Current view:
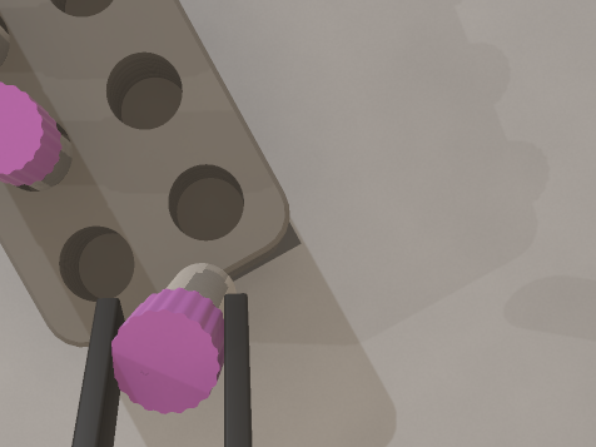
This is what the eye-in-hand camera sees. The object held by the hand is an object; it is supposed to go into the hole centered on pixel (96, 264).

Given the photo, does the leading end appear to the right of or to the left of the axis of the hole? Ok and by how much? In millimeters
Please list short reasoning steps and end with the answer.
Leading end at (204, 294), hole at (96, 264)
Gap along the axis ≈ 9.9 mm
Pushed straight in, it lands at (206, 294)
Its miss has a component of 110.0 px to the right
Scale that way ≈ 4.07 px/mm
Offset = 110.0 / 4.07 = 27.0 mm
Final answer: 27.0 mm right

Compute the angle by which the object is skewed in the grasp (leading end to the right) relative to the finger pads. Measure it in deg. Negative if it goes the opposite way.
6

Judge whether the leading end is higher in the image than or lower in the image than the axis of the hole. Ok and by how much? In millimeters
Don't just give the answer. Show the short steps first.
Leading end at (204, 294), hole at (96, 264)
Gap along the axis ≈ 9.9 mm
Pushed straight in, it lands at (206, 294)
Its miss has a component of 30.7 px toward the bottom of the picture
Scale that way ≈ 4.09 px/mm
Offset = 30.7 / 4.09 = 7.5 mm
Final answer: 7.5 mm lower

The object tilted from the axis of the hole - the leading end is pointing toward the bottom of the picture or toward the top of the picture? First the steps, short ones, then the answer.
Leading end at (204, 294)
30 mm back along its center line: (179, 337)
If it were straight, that would be at (192, 294)
The difference has a component of 43.1 px toward the bottom of the picture
At about 5.31 px/mm, that's 43.1 / 5.31 = 8.1 mm
Its rear end leans asin(8.1 / 30) = 16° that way, so its leading end points toward the top of the picture
Final answer: Up
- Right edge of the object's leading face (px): (233, 295)
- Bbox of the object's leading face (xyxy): [174, 265, 233, 322]
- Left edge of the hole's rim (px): (59, 264)
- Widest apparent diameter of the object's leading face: 60 px
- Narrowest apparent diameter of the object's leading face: 56 px
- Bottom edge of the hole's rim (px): (97, 301)
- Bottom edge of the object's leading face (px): (205, 322)
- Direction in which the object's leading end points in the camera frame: [0.10, -0.31, 0.94]
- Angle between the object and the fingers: 31°
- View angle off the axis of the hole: 13°
